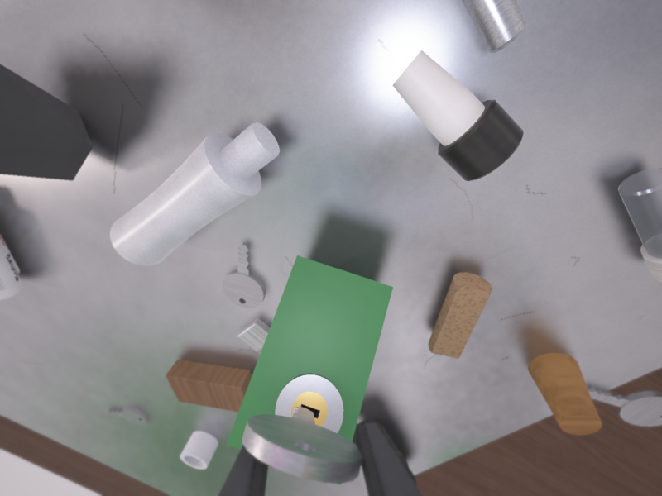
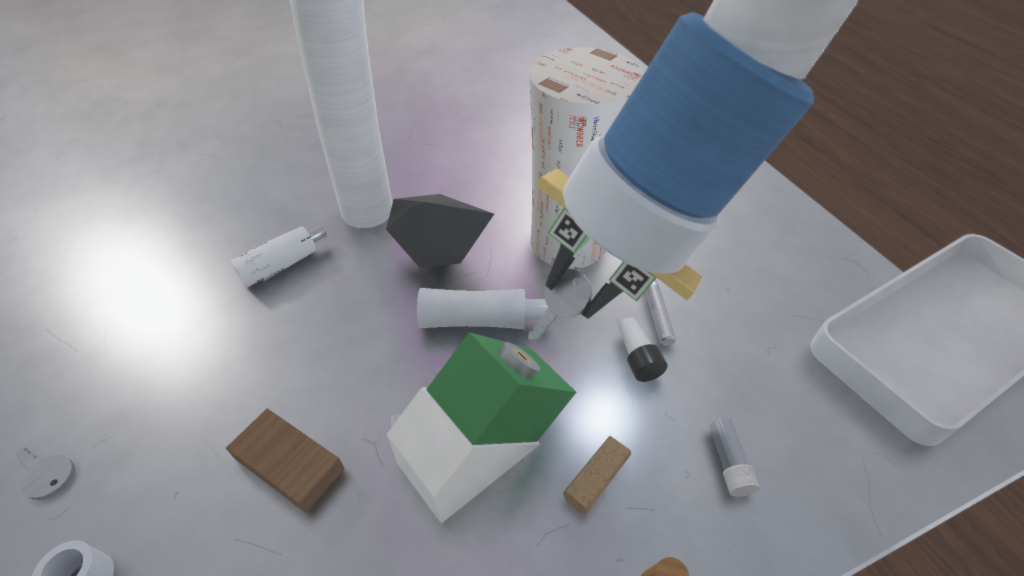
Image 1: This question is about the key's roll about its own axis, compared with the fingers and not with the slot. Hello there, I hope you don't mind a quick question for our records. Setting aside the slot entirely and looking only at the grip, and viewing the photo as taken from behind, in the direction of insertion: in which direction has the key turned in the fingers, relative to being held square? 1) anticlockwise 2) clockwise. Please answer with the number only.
2
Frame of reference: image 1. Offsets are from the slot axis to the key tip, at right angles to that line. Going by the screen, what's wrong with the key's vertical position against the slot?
It's high
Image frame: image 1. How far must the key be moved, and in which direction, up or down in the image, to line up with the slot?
1.7 mm down
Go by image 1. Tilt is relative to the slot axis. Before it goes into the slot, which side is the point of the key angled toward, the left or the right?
It's angled toward the left.
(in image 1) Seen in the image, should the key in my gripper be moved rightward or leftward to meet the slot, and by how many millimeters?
Rightward, 2.4 mm
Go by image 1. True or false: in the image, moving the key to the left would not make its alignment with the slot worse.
False
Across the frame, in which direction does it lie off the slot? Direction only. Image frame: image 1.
left
